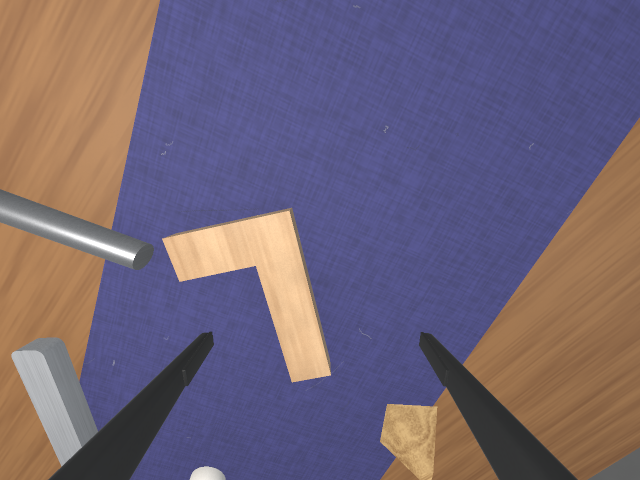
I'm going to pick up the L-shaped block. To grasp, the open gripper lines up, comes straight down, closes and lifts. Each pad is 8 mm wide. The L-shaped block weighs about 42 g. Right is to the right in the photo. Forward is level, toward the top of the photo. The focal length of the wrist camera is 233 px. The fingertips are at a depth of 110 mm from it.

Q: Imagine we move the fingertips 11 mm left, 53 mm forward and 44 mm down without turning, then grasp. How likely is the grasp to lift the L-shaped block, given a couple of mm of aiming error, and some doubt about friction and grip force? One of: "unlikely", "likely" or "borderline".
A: unlikely
